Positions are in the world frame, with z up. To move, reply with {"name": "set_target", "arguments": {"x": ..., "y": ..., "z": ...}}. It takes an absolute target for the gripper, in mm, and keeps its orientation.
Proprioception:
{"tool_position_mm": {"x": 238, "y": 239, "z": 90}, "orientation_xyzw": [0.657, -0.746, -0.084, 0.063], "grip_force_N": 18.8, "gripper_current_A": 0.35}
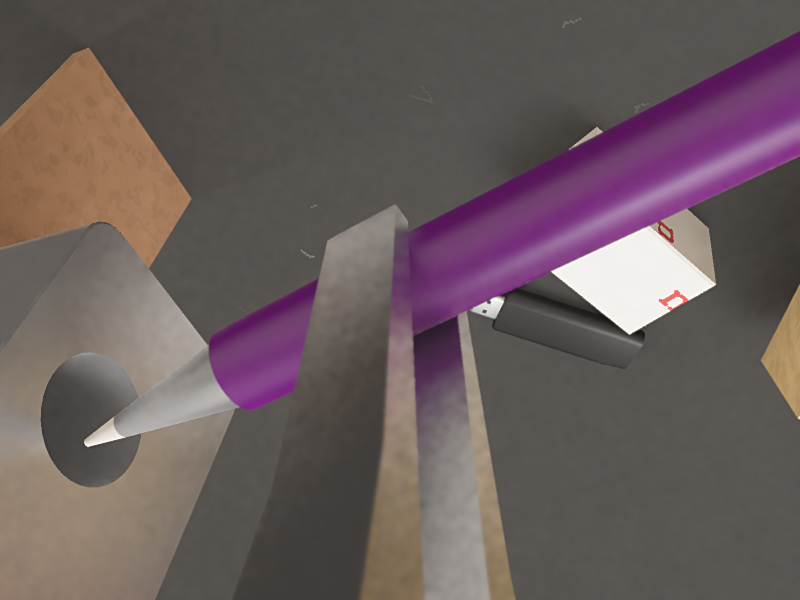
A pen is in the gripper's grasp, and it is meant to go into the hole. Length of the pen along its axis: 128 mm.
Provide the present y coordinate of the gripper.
239 mm
